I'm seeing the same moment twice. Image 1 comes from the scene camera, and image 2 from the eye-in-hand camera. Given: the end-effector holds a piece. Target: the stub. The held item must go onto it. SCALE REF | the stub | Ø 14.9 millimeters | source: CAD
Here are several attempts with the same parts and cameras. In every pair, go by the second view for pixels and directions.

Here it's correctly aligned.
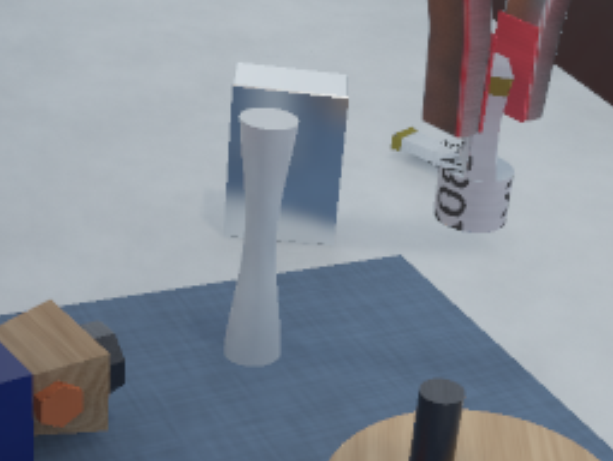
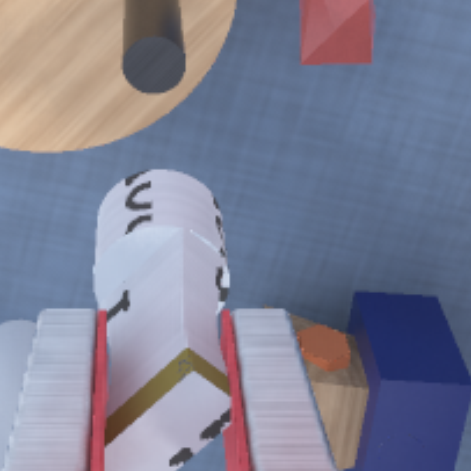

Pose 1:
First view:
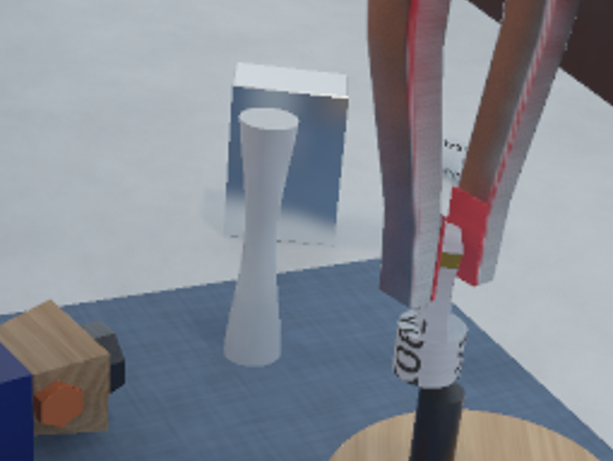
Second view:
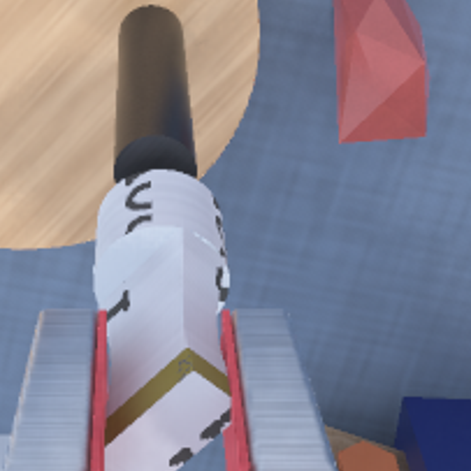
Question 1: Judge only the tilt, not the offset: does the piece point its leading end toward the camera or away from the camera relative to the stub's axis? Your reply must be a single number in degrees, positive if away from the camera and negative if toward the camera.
0

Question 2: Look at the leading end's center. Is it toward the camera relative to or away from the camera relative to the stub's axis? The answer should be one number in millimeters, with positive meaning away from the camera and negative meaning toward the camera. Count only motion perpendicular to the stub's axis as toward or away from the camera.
7.6

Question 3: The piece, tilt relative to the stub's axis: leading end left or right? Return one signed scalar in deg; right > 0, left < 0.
0

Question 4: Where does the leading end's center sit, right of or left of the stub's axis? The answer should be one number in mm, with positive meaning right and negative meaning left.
0.5

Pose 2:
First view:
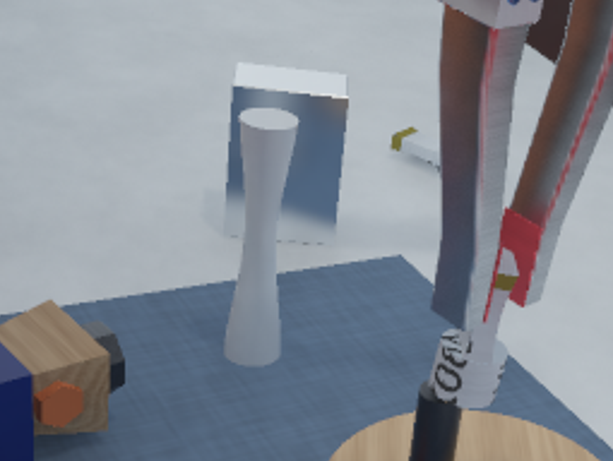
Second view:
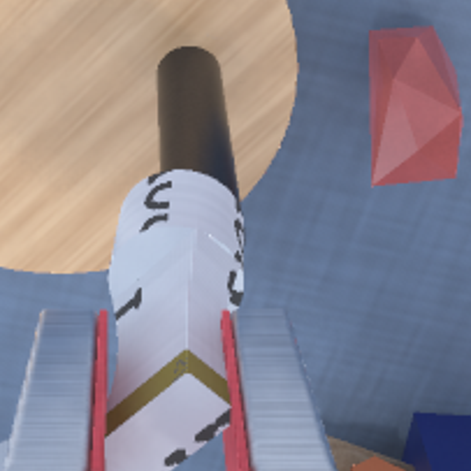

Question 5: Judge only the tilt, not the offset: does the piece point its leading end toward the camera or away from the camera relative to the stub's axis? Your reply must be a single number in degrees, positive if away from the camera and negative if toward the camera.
4

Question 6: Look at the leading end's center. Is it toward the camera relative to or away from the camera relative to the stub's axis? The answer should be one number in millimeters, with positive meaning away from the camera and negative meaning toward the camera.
-4.9

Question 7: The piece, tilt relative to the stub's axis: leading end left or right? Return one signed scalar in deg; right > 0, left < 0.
5

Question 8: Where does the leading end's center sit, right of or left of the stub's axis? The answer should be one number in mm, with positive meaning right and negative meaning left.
-3.7

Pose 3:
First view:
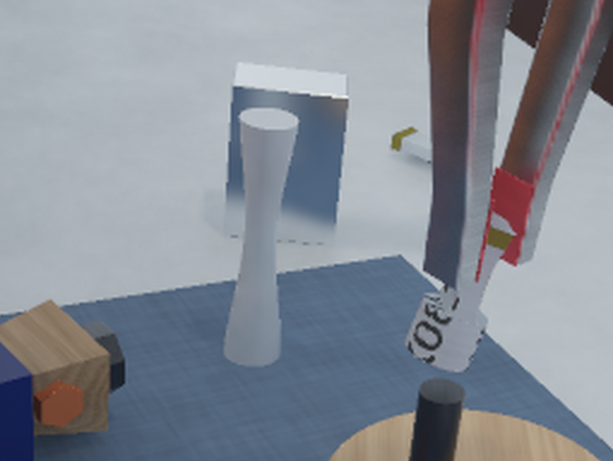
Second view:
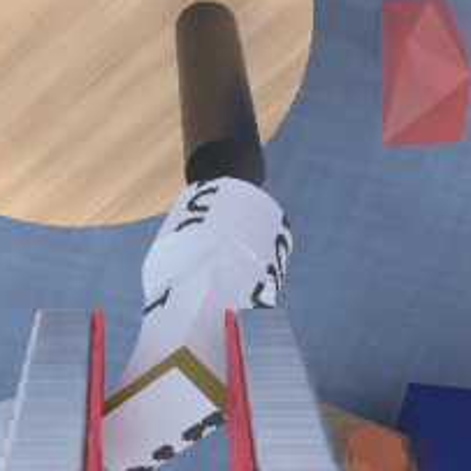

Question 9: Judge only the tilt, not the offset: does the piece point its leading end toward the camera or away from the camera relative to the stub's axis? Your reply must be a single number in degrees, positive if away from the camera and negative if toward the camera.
7

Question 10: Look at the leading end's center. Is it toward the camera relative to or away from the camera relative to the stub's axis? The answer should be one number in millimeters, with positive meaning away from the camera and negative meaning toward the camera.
4.5

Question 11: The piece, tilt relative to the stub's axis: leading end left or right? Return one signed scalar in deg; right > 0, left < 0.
17

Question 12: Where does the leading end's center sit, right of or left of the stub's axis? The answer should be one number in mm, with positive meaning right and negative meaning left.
-0.5

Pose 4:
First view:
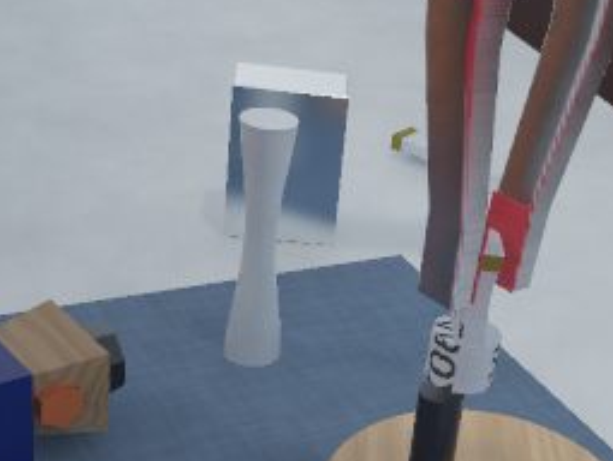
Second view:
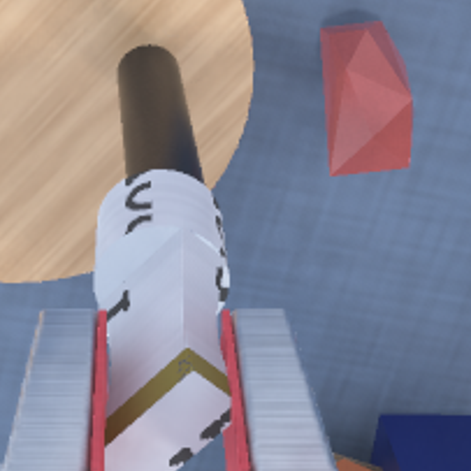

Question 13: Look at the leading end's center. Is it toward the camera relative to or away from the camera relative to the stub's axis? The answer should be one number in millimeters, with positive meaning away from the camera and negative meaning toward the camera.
-3.7

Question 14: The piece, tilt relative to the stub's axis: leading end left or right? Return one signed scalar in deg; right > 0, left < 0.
3

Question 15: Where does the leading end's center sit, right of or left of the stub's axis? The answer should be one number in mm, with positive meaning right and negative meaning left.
-2.1
